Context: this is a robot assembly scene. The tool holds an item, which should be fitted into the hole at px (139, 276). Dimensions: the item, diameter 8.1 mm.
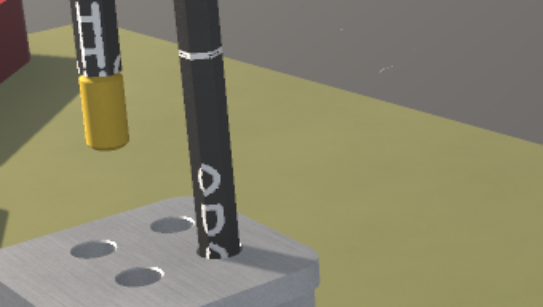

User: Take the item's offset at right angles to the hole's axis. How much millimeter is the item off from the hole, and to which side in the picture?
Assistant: 2.6 mm to the left

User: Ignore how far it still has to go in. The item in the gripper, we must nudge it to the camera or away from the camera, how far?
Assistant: To the camera, 10.3 mm.
